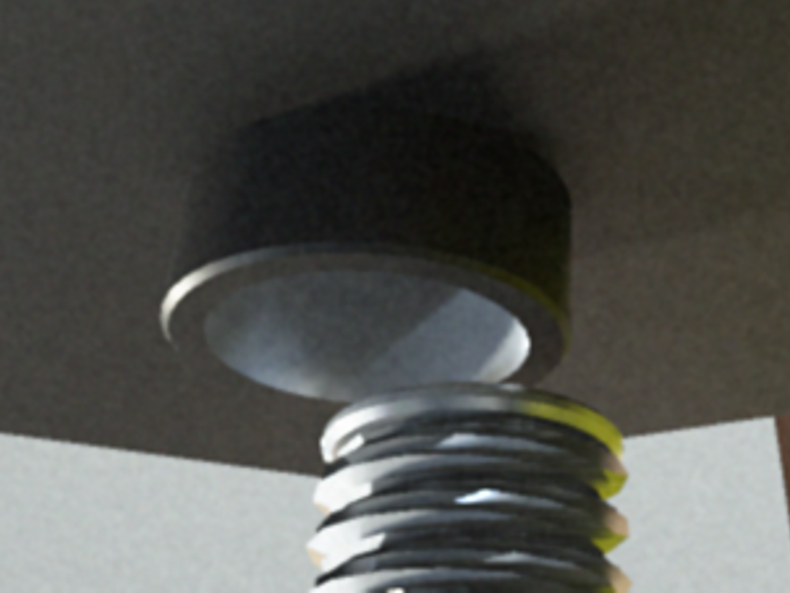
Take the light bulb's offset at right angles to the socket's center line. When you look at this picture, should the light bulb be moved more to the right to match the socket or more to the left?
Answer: left
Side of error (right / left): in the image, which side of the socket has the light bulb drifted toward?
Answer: Right
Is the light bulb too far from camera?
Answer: Yes
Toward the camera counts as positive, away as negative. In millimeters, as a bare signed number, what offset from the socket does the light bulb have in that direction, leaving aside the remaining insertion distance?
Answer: -4.0
